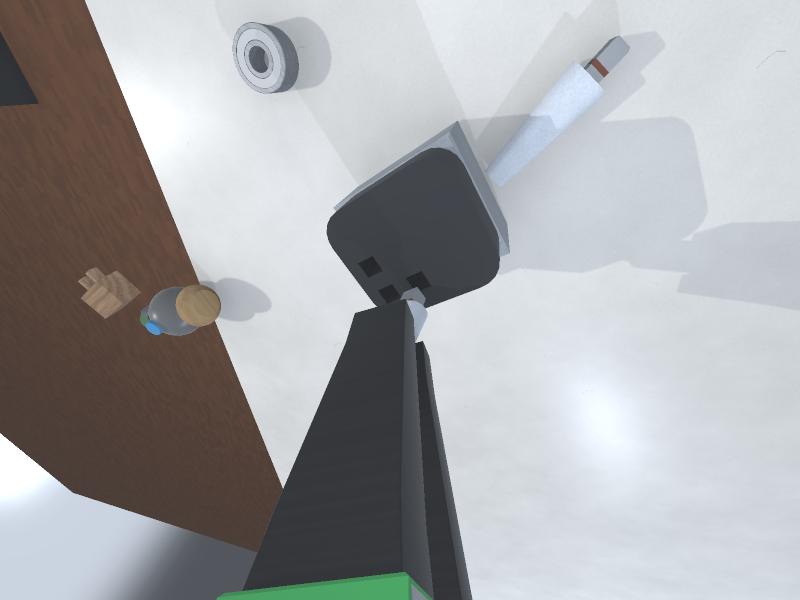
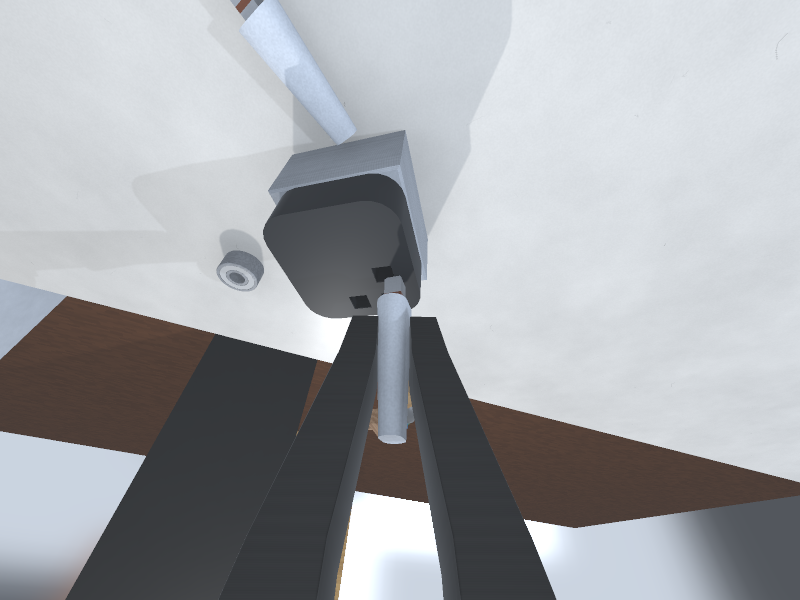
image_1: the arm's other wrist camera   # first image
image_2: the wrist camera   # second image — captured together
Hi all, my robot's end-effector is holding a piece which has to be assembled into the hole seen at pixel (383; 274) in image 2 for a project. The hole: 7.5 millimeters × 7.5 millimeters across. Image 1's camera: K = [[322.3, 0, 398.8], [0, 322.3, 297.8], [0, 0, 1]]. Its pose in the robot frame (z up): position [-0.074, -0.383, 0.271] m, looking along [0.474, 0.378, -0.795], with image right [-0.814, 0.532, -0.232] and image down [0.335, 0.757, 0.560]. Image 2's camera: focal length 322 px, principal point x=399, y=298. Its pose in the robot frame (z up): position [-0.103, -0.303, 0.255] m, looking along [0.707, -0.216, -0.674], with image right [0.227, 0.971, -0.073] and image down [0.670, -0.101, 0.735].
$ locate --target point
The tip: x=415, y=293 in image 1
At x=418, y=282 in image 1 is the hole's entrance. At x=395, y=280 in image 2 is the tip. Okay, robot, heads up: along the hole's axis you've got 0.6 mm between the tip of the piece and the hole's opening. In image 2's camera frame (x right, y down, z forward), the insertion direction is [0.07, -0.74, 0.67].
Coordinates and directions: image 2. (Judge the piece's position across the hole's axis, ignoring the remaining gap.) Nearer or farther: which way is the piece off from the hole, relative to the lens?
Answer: Farther

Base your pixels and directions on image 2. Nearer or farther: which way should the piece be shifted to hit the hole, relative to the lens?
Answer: Nearer

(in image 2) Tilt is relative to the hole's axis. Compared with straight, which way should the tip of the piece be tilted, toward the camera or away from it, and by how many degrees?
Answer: Away from the camera, 6°

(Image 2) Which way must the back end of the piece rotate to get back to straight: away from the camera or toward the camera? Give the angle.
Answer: Toward the camera, 6°

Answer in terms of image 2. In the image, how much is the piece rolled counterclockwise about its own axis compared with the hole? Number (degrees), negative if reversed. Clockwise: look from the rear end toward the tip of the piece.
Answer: 2

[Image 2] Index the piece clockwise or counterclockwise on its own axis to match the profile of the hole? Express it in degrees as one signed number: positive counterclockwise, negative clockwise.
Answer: -2

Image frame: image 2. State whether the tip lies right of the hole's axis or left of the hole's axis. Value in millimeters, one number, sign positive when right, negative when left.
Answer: 4.9

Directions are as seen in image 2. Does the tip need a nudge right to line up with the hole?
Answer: No

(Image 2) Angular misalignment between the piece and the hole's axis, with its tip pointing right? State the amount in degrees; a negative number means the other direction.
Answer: -4

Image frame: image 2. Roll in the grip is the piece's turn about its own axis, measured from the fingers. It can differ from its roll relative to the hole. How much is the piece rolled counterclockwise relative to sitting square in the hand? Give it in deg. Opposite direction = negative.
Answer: 17

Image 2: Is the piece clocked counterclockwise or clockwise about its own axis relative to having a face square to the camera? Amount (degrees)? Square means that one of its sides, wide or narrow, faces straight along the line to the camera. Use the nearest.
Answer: Counterclockwise, 17°
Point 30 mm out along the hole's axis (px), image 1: x=401, y=330
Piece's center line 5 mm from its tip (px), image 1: x=412, y=301
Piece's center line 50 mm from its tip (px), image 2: x=392, y=408
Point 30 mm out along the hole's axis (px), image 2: x=373, y=337
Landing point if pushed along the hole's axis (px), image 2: x=395, y=279
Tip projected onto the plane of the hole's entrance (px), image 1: x=415, y=292
